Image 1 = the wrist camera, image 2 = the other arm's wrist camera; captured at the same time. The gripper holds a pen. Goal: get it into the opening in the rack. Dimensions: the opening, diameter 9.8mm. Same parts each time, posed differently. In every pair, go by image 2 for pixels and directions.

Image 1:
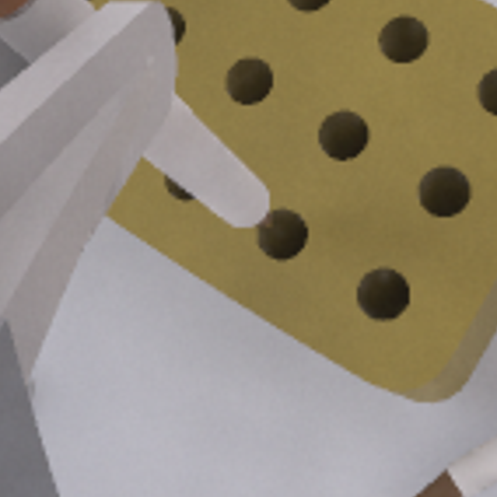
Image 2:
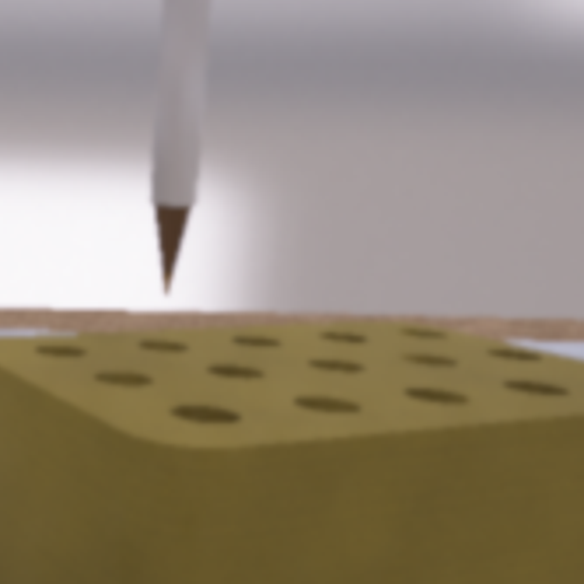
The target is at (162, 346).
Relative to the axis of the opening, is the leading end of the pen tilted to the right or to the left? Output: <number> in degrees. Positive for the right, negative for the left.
0
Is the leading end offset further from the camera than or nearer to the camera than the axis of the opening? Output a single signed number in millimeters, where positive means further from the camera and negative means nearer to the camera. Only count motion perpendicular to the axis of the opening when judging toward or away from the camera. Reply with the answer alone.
0.0
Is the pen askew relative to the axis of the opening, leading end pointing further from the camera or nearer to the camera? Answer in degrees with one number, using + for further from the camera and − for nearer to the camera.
0
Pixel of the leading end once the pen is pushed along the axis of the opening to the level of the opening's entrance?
(162, 346)

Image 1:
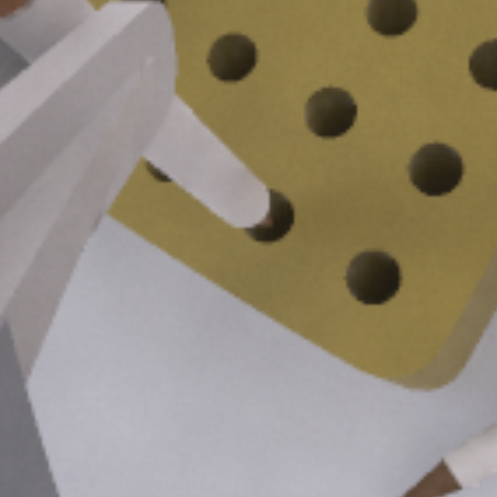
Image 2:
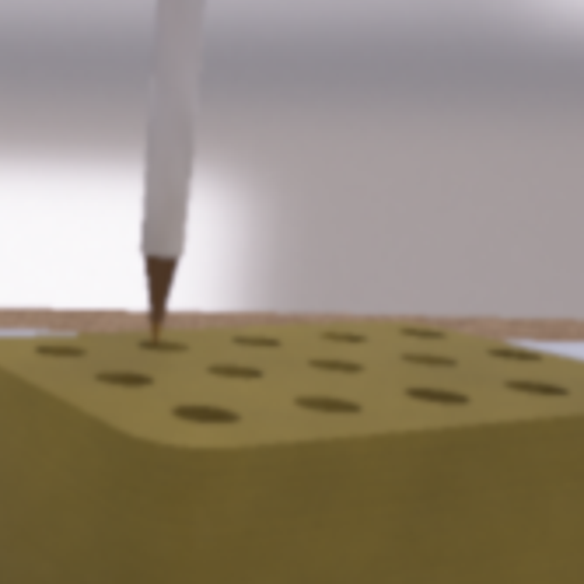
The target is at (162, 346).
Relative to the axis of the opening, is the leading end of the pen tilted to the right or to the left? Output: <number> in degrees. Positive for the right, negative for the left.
0
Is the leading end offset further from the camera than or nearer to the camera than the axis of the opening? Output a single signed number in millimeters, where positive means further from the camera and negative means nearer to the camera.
0.2
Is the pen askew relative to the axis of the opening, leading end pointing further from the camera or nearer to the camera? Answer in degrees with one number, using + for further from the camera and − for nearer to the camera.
0
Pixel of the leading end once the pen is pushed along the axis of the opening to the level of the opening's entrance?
(154, 345)

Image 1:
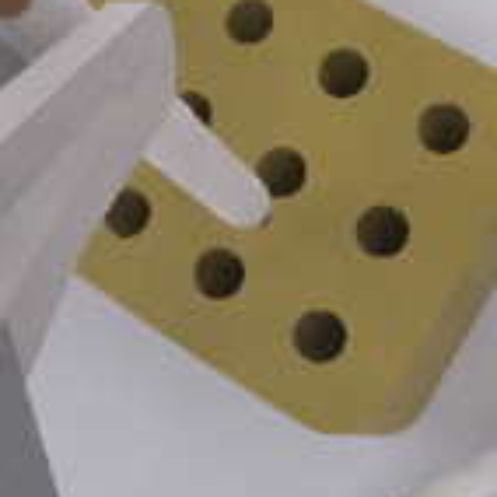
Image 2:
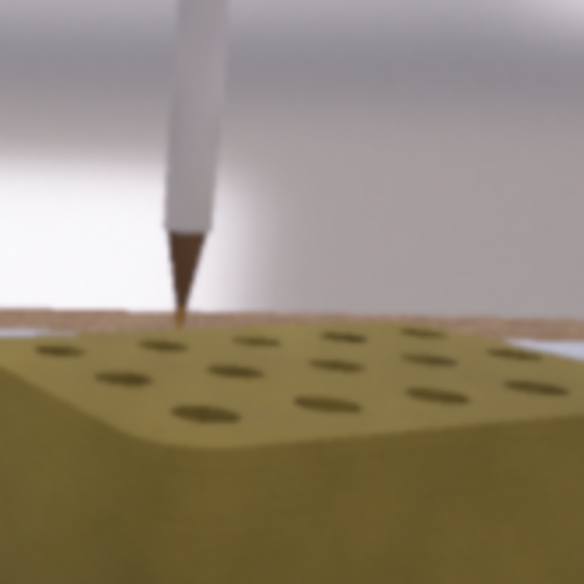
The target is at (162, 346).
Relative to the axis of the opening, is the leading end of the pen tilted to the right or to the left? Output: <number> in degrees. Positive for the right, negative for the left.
0
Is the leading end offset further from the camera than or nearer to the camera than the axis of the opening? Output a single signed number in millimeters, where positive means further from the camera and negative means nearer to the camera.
-13.3
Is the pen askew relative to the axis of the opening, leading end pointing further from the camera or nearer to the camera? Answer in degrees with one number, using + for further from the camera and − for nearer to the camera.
1
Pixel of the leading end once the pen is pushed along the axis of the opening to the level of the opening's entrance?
(176, 361)
